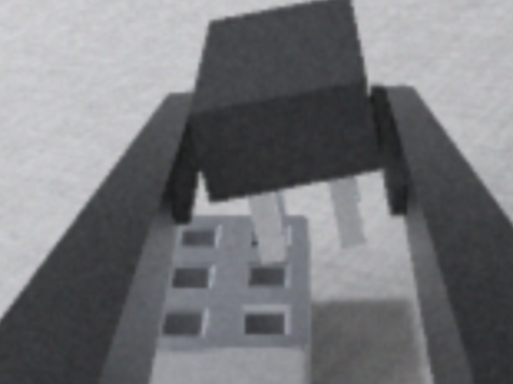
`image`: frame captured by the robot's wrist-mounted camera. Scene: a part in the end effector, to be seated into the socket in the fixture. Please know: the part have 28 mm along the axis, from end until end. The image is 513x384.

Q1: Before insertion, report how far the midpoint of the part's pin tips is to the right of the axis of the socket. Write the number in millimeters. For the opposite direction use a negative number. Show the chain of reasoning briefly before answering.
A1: Leading end at (312, 205), socket at (229, 274)
Gap along the axis ≈ 9.2 mm
Pushed straight in, it lands at (311, 257)
Its miss has a component of 82.3 px to the right
Scale that way ≈ 6.25 px/mm
Offset = 82.3 / 6.25 = 13.2 mm
=> 13.2
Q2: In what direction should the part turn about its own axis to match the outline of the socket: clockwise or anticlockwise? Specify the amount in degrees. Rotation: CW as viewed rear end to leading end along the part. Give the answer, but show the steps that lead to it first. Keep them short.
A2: Across its leading end, its midline runs from (264, 215) to (359, 196)
Matched to the socket, that would run from (264, 214) to (359, 196)
So it's rolled about 0°
=> 0°
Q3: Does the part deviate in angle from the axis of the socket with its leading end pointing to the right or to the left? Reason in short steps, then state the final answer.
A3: Leading end at (312, 205)
20 mm back along its center line: (288, 92)
If it were straight, that would be at (314, 88)
The difference has a component of 26.0 px to the left
At about 6.36 px/mm, that's 26.0 / 6.36 = 4.1 mm
Its rear end leans asin(4.1 / 20) = 12° that way, so its leading end points to the right
=> Right
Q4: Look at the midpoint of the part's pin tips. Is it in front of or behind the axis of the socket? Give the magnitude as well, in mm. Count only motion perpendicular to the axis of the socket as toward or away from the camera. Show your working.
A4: Leading end at (312, 205), socket at (229, 274)
Gap along the axis ≈ 9.2 mm
Pushed straight in, it lands at (311, 257)
Its miss has a component of 14.8 px away from the viewer
Scale that way ≈ 3.42 px/mm
Offset = 14.8 / 3.42 = 4.3 mm
=> Behind, 4.3 mm
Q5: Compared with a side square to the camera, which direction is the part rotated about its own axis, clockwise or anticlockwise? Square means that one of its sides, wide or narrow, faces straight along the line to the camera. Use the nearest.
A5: Clockwise
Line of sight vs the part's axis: 60°
